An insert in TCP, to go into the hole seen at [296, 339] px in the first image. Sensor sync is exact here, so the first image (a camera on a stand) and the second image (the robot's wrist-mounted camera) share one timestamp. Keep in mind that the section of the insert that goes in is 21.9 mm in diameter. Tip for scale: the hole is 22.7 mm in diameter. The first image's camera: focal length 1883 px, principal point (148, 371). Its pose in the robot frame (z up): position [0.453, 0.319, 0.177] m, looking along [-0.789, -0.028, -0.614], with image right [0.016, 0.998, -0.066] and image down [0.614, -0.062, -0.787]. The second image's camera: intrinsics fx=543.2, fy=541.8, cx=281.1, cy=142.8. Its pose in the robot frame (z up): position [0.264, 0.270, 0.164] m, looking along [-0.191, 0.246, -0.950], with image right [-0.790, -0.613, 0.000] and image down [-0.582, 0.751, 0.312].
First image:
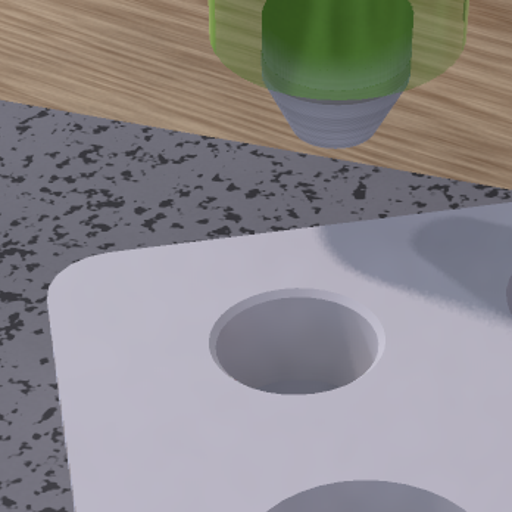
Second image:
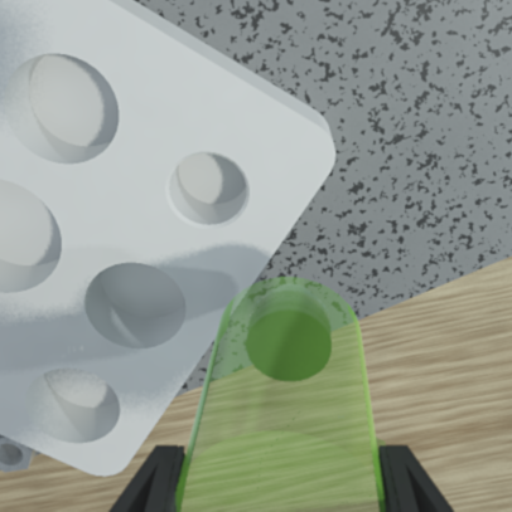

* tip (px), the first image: (334, 125)
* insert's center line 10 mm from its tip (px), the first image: (336, 67)
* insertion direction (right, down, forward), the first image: [0.07, 0.79, 0.61]
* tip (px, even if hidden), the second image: (291, 302)
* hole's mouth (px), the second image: (207, 191)
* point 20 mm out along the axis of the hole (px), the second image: (197, 222)
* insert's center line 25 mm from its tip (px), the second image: (287, 362)
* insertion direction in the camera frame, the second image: [0.00, -0.31, 0.95]
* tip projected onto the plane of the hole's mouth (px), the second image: (290, 280)
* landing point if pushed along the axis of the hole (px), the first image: (334, 189)
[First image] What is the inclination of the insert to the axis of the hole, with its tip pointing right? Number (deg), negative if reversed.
-2
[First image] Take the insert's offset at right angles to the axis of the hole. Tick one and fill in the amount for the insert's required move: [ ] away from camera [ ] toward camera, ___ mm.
Toward camera, 38.2 mm
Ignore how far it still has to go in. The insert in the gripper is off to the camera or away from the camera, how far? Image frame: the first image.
Away from the camera, 38.2 mm.
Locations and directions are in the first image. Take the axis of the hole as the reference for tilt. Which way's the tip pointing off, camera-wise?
Away from the camera.
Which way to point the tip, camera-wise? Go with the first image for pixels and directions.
Toward the camera.
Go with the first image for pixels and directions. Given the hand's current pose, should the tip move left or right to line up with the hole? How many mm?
left, 5.9 mm
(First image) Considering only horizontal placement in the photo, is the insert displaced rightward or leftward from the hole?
It's displaced rightward.
